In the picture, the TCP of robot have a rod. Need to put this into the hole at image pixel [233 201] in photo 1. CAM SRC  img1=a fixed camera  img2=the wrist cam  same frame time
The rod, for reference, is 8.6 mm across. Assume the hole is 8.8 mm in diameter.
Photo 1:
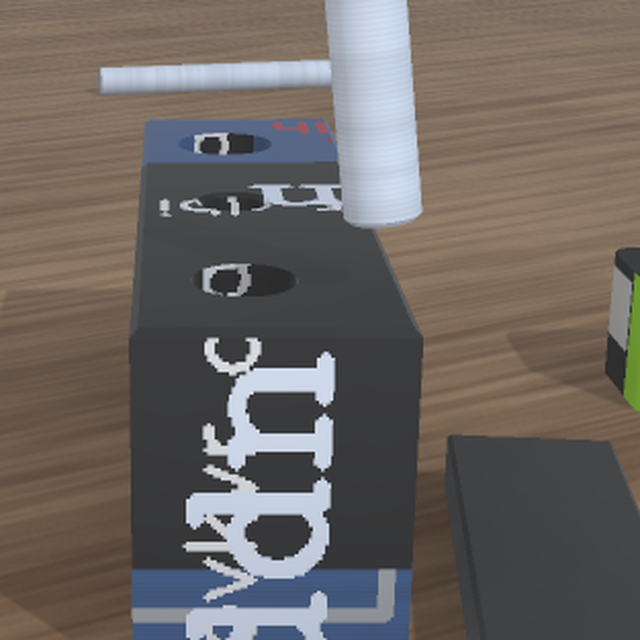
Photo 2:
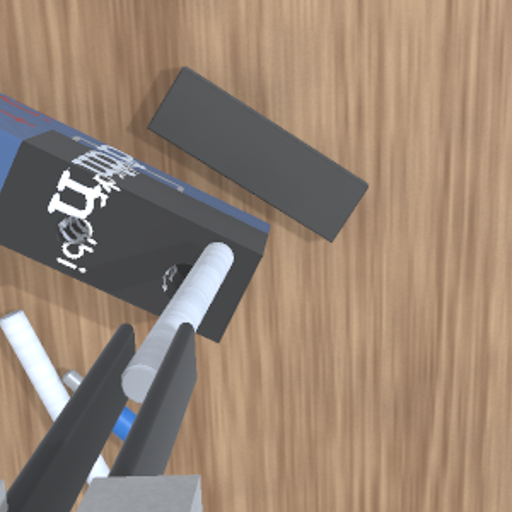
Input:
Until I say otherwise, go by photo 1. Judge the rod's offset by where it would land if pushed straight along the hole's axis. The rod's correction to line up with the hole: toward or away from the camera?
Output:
Away
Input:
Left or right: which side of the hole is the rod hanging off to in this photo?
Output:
right
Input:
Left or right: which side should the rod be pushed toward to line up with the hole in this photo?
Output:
left
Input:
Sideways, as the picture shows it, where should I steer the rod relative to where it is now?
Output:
Further left
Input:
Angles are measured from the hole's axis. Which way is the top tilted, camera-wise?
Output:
Away from the camera.
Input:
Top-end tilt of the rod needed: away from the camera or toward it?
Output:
The top end needs tilting 2° toward the camera.
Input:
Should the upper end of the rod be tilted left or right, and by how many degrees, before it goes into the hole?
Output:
Right, 6 degrees
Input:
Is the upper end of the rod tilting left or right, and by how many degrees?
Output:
Left, 6 degrees
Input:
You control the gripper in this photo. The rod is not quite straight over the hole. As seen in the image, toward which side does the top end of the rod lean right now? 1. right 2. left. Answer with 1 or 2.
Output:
2
